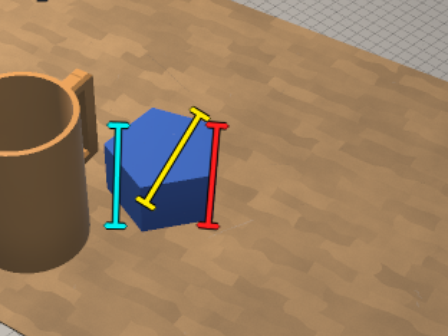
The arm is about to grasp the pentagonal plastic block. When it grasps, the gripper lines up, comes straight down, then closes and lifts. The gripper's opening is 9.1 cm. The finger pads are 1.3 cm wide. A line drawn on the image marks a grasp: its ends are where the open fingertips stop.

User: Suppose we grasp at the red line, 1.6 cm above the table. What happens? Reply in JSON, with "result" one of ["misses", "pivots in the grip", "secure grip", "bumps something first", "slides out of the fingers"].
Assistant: {"result": "secure grip"}
